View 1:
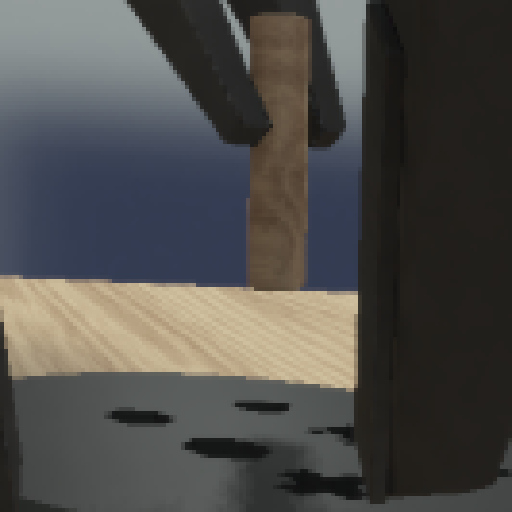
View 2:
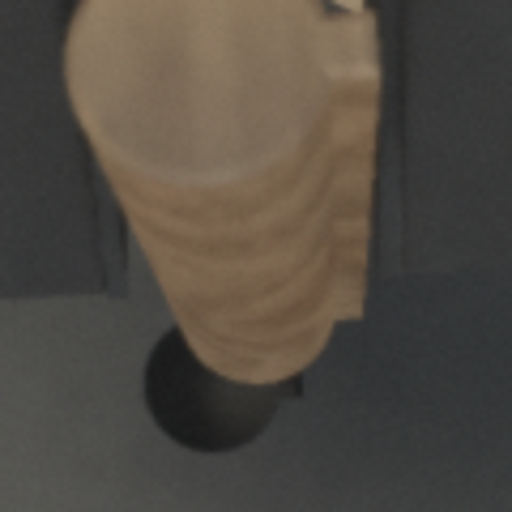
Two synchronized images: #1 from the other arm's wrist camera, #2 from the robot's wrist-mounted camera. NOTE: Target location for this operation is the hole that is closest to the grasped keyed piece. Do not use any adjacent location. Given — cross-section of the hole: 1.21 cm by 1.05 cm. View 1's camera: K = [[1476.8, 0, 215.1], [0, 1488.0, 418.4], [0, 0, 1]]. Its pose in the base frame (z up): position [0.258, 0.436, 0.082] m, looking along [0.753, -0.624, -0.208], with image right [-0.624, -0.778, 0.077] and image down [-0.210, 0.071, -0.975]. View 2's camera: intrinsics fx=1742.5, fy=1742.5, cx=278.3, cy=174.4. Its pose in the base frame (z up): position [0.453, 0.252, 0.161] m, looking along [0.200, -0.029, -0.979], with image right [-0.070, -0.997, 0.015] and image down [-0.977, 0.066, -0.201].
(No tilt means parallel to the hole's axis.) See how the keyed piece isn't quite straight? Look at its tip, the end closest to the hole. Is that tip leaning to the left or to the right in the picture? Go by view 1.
Right
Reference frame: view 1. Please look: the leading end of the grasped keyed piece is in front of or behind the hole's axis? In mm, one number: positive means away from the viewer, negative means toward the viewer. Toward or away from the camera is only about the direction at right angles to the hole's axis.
+4.6
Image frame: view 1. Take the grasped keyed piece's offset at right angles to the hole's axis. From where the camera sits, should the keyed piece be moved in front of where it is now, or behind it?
in front
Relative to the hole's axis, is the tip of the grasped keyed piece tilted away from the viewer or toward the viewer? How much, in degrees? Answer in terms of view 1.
1 deg toward
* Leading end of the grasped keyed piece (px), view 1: (275, 288)
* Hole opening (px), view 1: (261, 406)
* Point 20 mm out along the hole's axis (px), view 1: (270, 301)
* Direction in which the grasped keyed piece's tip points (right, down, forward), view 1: [0.00, 0.98, 0.18]
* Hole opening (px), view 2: (212, 383)
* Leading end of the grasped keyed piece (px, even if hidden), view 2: (257, 306)
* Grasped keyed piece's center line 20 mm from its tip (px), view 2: (241, 235)
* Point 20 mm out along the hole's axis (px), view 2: (205, 357)
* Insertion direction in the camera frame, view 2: [-0.01, 0.20, 0.98]
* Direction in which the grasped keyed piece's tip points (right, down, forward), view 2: [0.03, 0.26, 0.96]
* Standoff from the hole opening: 21.8 mm
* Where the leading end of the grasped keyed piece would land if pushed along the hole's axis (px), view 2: (256, 342)
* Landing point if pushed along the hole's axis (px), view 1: (265, 402)
